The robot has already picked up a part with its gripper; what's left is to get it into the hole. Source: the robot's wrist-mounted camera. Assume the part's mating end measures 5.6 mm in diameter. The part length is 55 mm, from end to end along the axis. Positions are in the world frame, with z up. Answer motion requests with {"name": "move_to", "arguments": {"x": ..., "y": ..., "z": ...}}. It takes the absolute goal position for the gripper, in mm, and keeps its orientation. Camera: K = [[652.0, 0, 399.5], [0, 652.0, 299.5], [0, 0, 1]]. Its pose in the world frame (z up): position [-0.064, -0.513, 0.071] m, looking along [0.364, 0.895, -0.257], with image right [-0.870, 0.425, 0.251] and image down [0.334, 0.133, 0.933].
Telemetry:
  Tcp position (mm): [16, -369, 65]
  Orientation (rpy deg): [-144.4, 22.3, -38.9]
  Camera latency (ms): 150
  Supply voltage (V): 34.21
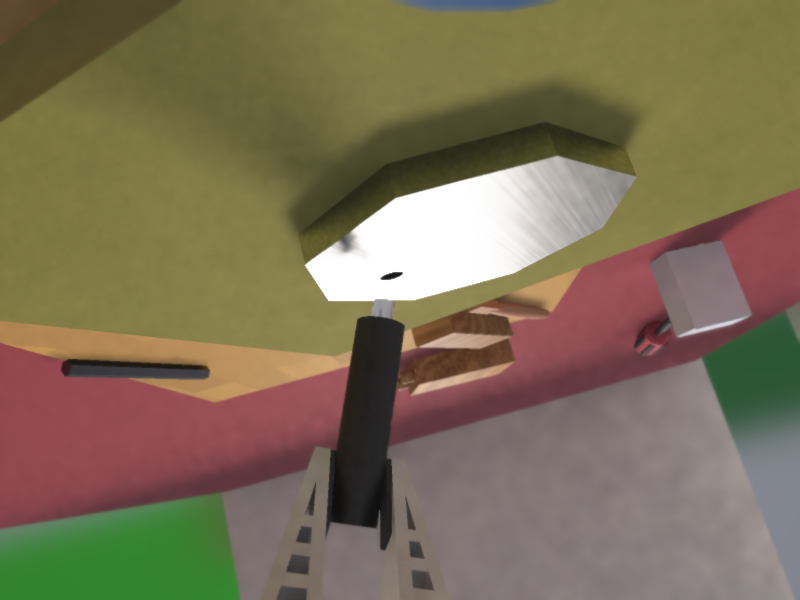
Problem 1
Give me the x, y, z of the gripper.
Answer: [16, -369, 65]
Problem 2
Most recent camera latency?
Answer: 150 ms
